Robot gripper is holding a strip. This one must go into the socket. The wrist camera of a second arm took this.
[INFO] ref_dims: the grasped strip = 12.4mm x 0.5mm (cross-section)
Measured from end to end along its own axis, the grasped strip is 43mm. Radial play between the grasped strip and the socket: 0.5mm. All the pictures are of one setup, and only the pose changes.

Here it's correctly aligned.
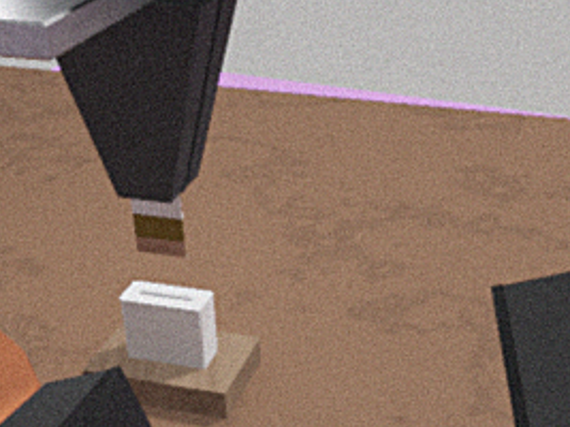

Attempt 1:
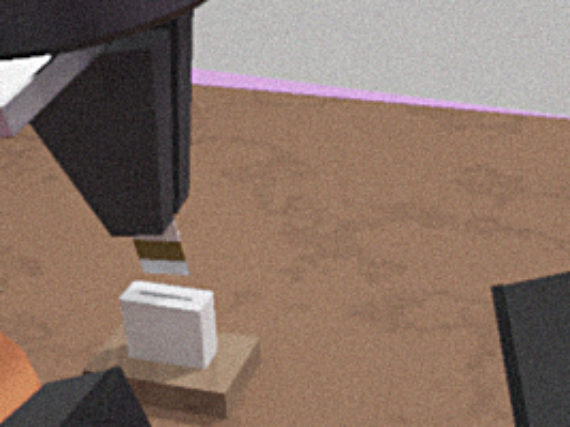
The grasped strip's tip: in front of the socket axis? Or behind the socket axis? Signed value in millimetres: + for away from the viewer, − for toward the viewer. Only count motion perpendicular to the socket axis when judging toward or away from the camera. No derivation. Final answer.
3.7
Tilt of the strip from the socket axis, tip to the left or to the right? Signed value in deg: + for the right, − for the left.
9.1
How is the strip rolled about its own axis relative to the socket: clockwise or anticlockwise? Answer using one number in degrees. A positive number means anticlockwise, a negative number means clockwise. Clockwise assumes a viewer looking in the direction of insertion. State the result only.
0.0

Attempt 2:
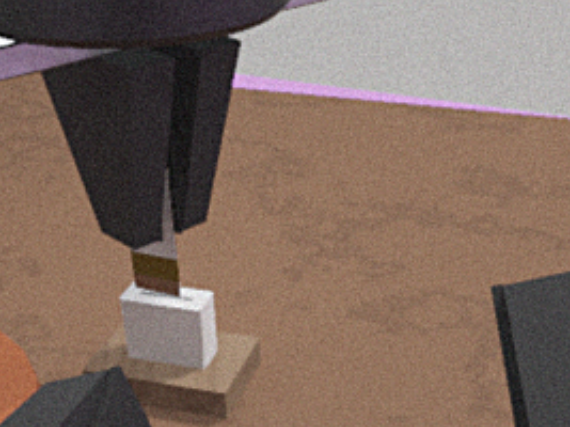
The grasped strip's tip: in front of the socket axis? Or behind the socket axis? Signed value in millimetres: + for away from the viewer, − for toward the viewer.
-3.2
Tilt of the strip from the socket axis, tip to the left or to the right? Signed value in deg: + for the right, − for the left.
0.0
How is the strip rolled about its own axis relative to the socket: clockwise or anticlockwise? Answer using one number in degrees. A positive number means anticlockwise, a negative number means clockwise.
-6.0

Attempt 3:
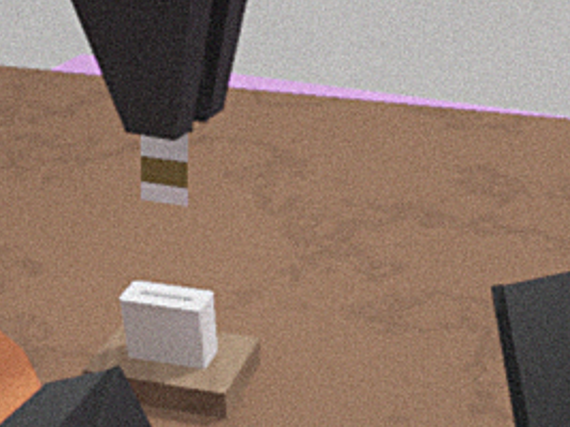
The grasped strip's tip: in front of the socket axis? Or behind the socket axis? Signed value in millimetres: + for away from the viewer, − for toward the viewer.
1.3
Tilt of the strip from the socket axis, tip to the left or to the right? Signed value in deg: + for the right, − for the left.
-6.3
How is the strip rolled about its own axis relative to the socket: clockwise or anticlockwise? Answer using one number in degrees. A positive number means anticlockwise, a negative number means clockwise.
-8.6
